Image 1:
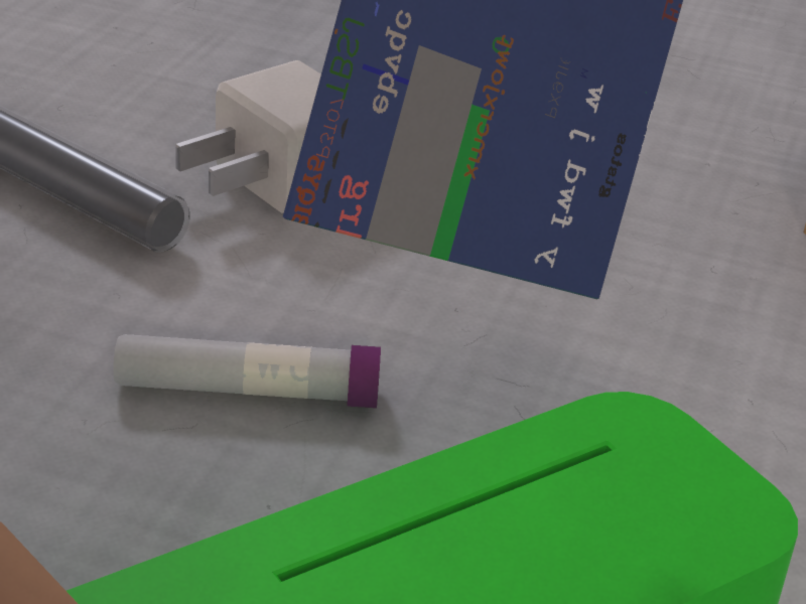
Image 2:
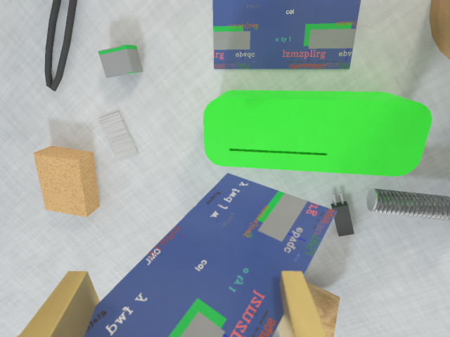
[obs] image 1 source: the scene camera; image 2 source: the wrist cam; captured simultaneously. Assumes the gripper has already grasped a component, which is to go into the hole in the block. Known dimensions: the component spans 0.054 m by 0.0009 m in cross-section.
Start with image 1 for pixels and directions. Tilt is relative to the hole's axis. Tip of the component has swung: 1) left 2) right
1

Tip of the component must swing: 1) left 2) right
2

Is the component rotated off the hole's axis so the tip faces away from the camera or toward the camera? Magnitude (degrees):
32° toward

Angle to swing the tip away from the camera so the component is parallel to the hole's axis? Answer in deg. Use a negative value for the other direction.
32

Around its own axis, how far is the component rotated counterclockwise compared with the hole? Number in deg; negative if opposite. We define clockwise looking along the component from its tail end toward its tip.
1

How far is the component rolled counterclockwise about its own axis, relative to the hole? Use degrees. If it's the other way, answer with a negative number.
1

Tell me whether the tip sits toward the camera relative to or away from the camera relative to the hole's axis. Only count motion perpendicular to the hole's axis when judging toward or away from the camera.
Away

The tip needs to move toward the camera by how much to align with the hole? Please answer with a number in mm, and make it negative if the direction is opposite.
4.7
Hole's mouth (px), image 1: (454, 506)
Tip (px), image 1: (454, 262)
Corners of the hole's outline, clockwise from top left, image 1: (283, 570), (601, 444), (607, 450), (288, 576)
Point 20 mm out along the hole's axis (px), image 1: (468, 389)
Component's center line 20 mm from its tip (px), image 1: (497, 107)
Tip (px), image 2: (275, 190)
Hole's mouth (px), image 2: (276, 152)
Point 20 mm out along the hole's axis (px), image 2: (276, 165)
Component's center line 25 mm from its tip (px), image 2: (246, 228)
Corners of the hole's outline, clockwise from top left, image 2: (231, 148), (325, 153), (324, 155), (231, 151)
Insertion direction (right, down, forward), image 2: [0.17, -0.38, 0.91]
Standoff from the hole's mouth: 36.0 mm
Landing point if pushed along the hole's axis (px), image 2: (275, 161)
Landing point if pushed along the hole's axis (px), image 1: (431, 480)

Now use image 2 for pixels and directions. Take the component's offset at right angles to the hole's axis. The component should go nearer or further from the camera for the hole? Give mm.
Nearer, 5.9 mm.
